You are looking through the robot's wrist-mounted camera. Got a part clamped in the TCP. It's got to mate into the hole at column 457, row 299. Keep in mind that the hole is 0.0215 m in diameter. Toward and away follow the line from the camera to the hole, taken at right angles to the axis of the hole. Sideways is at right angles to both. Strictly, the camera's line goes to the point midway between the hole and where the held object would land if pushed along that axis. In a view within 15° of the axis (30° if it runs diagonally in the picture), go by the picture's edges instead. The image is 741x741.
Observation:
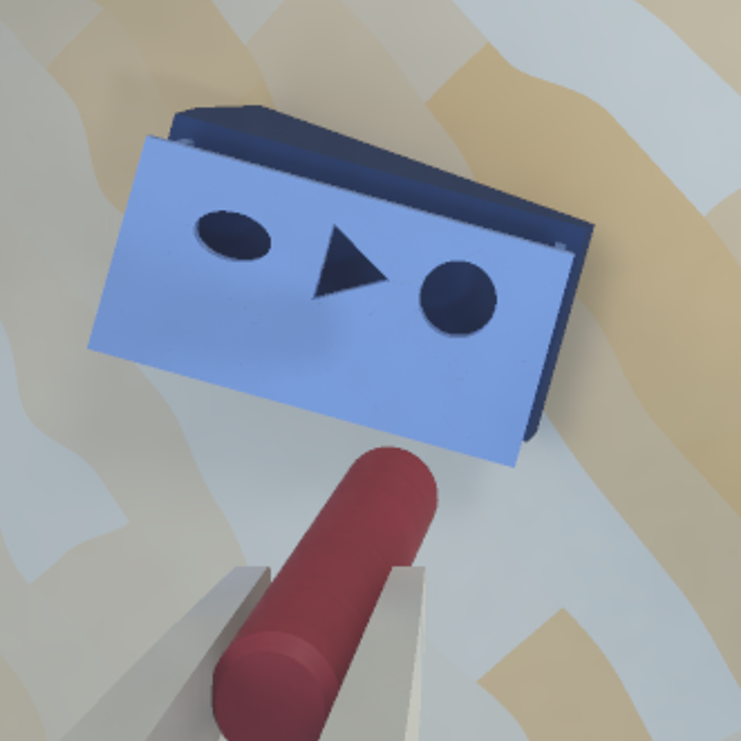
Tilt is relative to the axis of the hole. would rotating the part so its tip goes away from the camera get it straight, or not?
yes
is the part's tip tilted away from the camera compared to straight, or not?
no
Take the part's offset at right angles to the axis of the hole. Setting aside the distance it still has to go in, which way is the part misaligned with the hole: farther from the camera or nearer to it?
Farther
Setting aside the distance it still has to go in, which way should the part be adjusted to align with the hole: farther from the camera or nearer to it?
Nearer
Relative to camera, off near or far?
Far
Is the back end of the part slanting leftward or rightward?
It slants leftward.
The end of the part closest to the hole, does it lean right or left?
It leans right.
